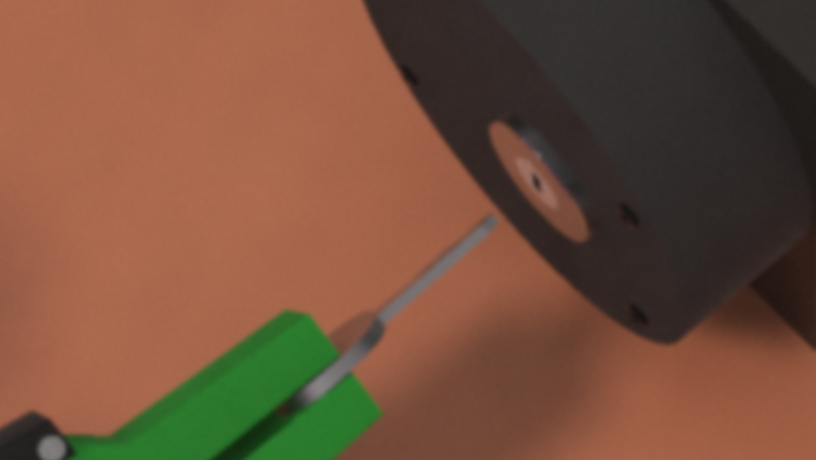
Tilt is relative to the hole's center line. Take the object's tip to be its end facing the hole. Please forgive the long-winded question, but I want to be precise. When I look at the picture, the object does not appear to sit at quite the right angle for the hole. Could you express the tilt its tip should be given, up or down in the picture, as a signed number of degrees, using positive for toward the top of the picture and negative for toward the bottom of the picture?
-2°
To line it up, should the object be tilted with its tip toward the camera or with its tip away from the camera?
Tilt it 6° with its tip away from the camera.
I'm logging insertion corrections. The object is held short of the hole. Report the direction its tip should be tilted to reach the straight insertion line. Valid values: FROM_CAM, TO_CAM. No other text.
FROM_CAM
